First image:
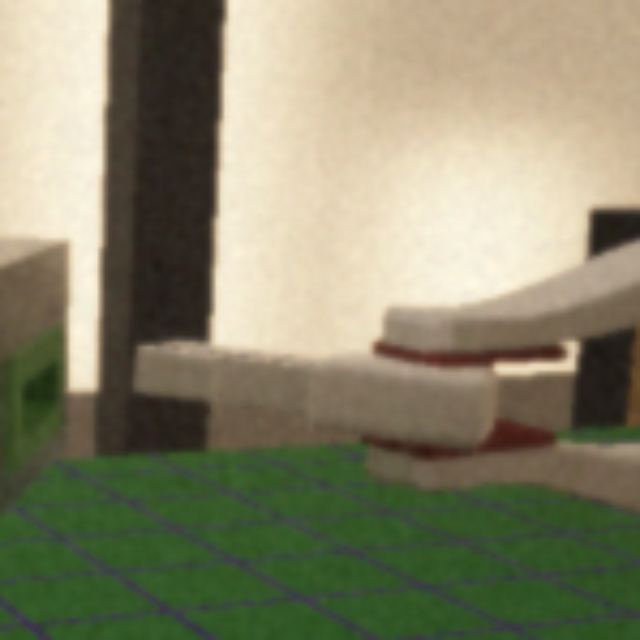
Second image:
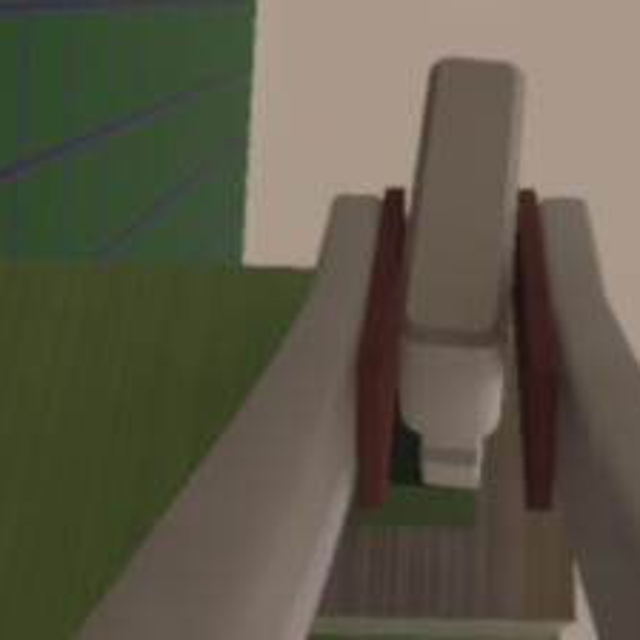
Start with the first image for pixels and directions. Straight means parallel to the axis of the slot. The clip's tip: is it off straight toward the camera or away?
Away, by 7°.

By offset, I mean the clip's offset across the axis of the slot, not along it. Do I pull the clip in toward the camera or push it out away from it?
Pull it in toward the camera, 4 mm.

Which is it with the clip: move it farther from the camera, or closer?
Move it closer to the camera, 4 mm.

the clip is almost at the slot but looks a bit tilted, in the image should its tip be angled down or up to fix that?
its tip should be angled down.

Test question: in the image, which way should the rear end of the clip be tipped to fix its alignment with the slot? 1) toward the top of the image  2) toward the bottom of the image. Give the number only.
1

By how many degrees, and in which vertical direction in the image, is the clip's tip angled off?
4° up

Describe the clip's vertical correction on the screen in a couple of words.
Move it down

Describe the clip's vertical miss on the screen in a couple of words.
Too far up

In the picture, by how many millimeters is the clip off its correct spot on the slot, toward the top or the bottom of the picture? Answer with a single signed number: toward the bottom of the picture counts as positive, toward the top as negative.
-5 mm
